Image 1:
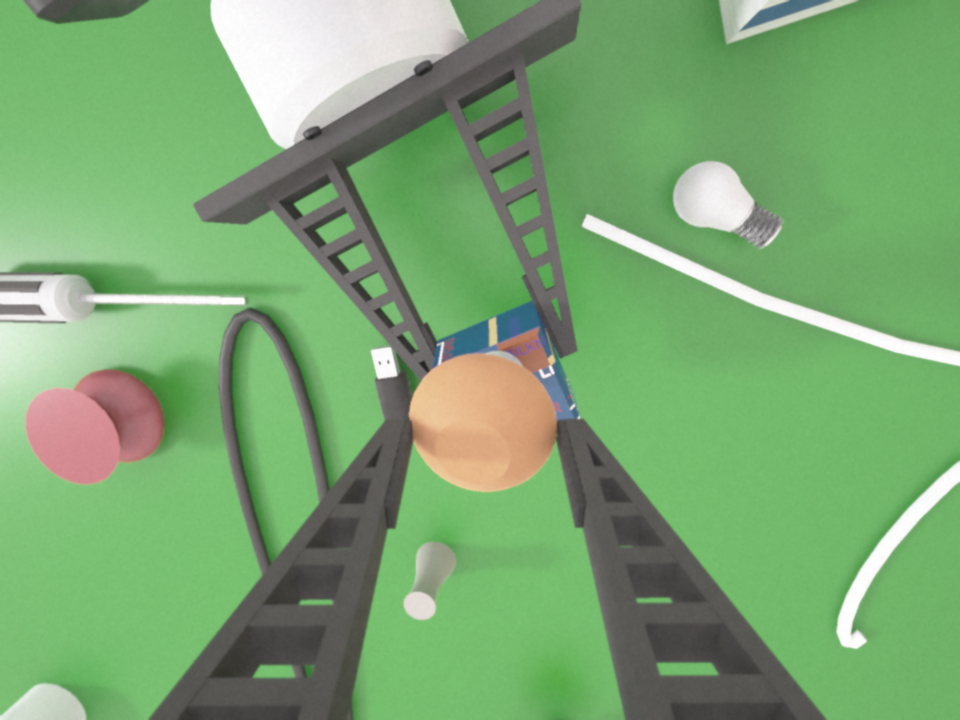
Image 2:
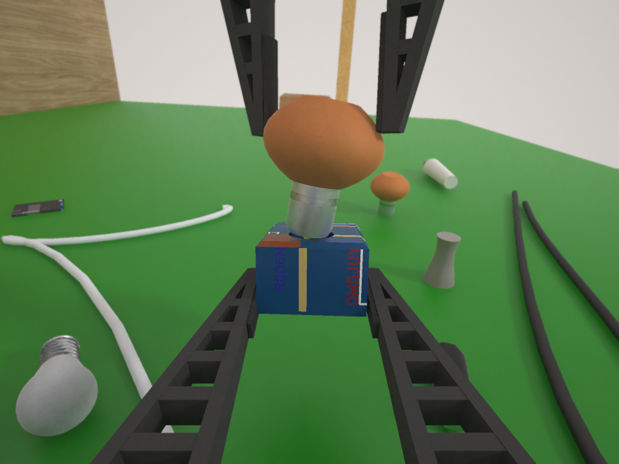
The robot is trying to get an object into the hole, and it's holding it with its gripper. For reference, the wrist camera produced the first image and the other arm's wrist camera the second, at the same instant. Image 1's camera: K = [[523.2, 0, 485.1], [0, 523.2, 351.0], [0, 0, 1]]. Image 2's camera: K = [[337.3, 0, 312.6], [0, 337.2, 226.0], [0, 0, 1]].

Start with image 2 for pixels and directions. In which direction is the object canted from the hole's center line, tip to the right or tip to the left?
left
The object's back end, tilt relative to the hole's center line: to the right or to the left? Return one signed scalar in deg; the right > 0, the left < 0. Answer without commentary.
10
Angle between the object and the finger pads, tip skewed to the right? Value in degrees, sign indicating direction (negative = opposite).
-11
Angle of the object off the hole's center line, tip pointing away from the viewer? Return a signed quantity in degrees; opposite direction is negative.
5
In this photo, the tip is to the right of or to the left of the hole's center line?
left
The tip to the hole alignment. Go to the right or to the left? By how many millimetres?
right, 1 mm
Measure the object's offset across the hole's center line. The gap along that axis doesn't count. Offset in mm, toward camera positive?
6 mm
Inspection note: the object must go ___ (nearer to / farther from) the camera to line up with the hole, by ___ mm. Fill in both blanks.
Farther from, 6 mm
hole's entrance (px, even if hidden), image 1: (505, 385)
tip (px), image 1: (500, 371)
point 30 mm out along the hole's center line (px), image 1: (510, 451)
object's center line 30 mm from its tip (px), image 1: (478, 434)
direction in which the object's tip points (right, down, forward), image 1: [0.18, -0.43, 0.89]
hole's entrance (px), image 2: (311, 234)
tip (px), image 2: (307, 231)
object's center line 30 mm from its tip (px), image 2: (326, 127)
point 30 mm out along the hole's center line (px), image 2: (312, 134)
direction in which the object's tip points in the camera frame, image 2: [-0.18, 0.95, 0.26]
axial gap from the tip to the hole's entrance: 2 mm
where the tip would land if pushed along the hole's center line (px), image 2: (307, 237)
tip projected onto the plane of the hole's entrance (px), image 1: (500, 367)
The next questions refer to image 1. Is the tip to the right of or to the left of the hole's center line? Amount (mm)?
left, 1 mm
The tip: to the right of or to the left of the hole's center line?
left
